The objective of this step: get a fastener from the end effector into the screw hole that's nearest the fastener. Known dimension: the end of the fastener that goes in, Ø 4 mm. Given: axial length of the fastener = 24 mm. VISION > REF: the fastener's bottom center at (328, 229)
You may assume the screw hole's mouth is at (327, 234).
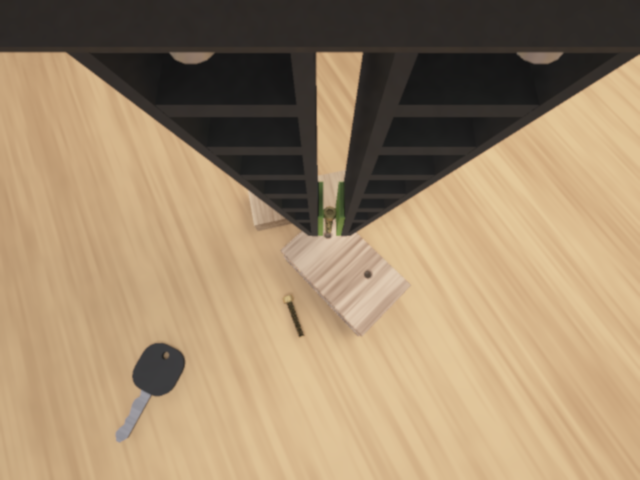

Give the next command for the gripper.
It's lined up and straight, so push it straight in.
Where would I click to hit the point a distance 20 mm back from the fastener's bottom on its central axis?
(329, 215)
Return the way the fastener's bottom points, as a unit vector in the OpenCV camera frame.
[0.00, 0.30, 0.95]
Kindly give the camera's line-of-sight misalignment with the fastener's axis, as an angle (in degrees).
20 degrees
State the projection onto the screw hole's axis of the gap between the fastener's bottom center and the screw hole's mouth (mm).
8.0 mm
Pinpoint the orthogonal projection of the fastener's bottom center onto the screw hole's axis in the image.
(328, 229)
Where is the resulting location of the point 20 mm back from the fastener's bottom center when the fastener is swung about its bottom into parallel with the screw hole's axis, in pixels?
(329, 215)
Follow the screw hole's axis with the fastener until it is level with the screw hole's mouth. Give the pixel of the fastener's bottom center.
(327, 234)
